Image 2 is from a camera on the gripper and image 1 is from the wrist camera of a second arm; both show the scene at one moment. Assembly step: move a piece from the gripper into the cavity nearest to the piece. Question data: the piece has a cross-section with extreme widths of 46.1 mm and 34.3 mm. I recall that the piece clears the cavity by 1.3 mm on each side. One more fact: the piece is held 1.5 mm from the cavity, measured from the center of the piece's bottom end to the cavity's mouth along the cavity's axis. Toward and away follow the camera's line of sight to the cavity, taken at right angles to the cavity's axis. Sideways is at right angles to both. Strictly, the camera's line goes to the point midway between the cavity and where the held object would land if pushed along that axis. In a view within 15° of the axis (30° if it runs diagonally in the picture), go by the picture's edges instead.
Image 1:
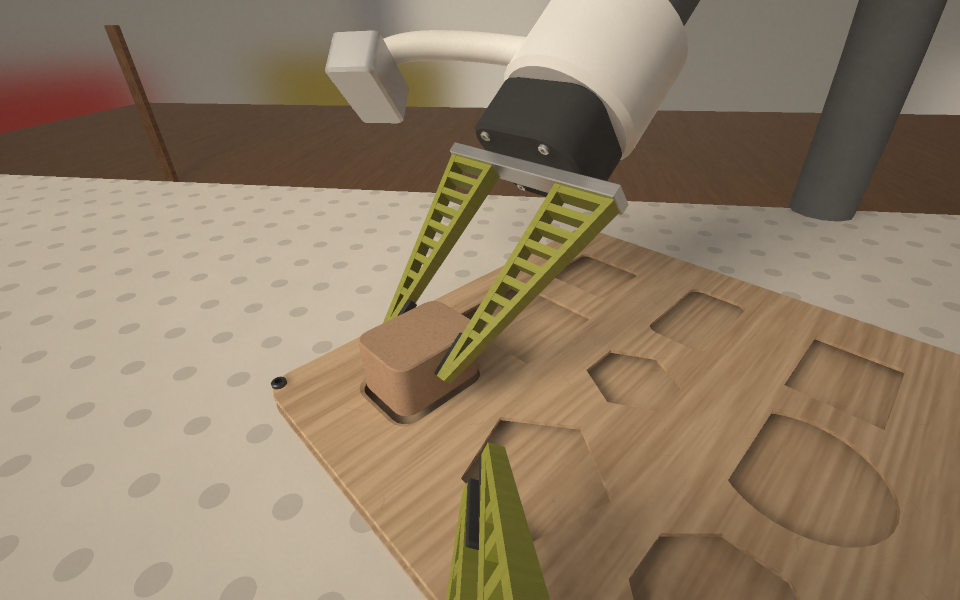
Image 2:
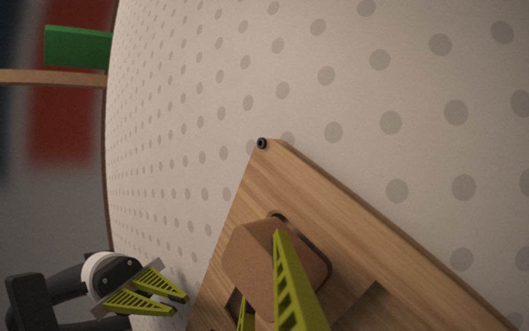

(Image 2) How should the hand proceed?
It's lined up and straight, so push it straight in.
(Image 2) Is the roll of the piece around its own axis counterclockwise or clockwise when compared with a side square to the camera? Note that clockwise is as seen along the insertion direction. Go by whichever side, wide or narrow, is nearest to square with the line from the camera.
counterclockwise
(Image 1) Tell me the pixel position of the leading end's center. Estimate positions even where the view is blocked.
(423, 376)
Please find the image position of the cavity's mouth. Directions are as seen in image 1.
(423, 378)
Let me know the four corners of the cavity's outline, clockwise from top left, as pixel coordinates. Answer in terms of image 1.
(357, 385), (438, 339), (487, 372), (403, 429)
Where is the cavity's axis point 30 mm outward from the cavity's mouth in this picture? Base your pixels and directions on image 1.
(417, 327)
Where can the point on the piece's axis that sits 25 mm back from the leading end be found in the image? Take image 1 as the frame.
(418, 333)
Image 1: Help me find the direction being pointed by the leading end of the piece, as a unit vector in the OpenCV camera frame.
[0.01, 0.84, 0.54]
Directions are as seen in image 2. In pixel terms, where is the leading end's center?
(287, 260)
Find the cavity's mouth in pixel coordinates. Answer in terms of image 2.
(288, 259)
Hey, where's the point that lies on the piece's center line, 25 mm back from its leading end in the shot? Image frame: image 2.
(254, 275)
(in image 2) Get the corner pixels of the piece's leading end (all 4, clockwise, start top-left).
(273, 213), (331, 269), (301, 305), (253, 252)
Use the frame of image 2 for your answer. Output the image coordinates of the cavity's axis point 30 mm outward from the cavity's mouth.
(248, 276)
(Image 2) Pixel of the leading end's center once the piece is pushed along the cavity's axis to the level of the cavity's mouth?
(289, 259)
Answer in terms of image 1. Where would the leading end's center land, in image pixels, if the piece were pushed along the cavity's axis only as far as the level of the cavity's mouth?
(423, 378)
